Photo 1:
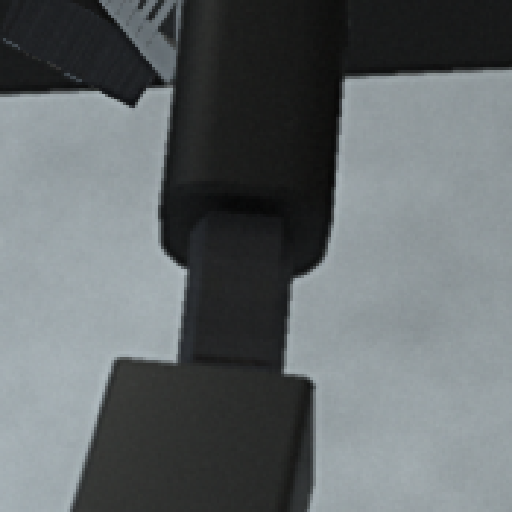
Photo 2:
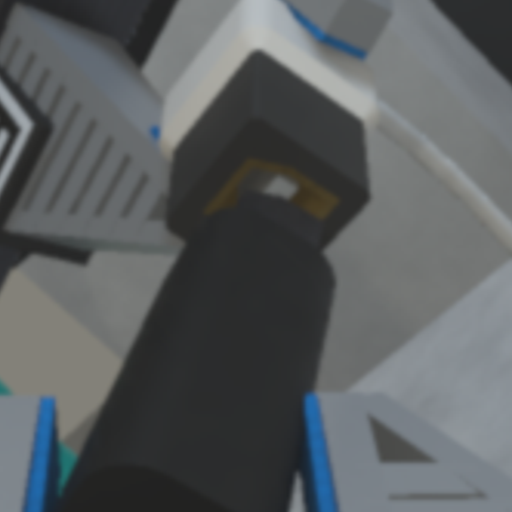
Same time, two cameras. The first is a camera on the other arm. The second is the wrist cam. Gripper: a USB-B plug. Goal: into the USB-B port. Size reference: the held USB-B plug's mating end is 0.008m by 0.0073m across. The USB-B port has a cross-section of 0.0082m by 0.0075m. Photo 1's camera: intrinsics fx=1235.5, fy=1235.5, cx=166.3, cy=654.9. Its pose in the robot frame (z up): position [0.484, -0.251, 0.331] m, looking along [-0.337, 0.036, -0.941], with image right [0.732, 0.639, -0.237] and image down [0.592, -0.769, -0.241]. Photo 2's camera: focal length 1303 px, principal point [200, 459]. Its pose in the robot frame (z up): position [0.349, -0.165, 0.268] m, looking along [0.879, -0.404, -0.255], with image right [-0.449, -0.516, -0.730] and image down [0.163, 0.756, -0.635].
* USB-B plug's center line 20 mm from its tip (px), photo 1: [252, 147]

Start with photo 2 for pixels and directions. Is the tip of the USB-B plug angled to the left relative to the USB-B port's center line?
No

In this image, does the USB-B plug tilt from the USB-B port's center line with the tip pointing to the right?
Yes
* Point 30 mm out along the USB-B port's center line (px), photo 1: [288, 132]
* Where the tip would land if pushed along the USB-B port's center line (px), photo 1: [218, 425]
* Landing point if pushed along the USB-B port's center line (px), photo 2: [266, 211]
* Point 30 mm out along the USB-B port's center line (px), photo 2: [262, 431]

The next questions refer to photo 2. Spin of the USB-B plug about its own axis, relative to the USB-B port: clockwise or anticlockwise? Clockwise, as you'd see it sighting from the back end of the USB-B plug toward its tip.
Anticlockwise
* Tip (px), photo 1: [228, 383]
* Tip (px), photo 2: [265, 235]
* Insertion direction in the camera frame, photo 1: [-0.21, 0.89, -0.40]
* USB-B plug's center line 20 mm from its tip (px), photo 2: [231, 334]
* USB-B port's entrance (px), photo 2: [266, 211]

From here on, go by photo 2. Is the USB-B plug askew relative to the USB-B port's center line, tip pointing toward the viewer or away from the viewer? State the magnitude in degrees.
11° away

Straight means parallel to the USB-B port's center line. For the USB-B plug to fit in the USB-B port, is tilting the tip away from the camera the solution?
No
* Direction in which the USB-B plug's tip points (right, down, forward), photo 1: [-0.10, 0.97, -0.22]
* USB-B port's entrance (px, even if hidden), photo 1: [218, 425]
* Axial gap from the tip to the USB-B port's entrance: 3.9 mm
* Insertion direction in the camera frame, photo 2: [0.05, -0.68, 0.73]

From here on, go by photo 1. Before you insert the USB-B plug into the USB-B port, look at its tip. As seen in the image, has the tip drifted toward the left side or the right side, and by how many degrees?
The right side, 7 degrees

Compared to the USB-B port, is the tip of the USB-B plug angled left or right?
Right.
